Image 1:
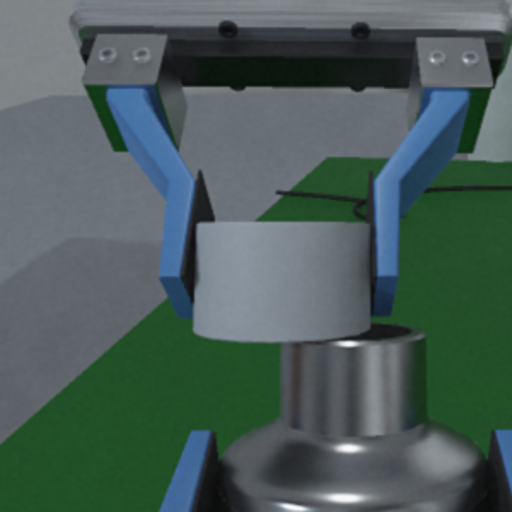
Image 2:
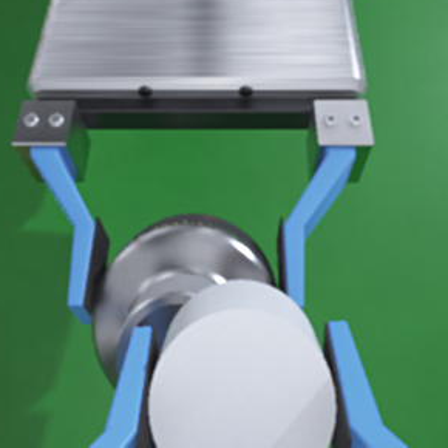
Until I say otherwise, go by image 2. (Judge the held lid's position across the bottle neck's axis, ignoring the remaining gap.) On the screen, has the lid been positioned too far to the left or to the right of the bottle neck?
It has been positioned too far to the right.
